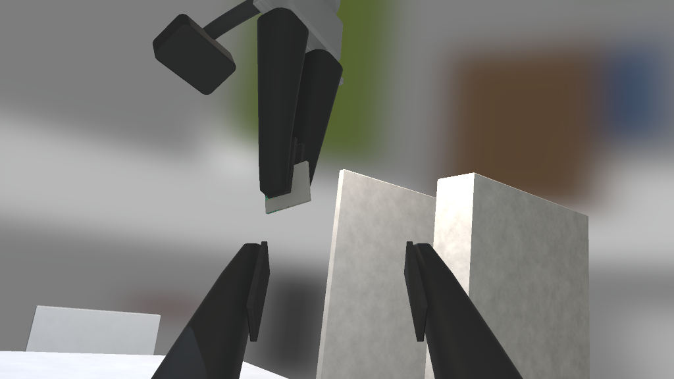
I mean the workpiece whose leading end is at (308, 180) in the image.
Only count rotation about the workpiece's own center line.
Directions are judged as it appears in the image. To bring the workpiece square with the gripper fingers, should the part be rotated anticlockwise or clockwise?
Clockwise
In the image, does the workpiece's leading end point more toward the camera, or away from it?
Toward
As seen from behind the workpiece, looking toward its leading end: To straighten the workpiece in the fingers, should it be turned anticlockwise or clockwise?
Anticlockwise
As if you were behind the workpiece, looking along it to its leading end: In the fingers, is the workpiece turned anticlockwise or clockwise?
Clockwise
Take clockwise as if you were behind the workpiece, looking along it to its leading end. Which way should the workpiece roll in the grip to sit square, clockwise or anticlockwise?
Anticlockwise
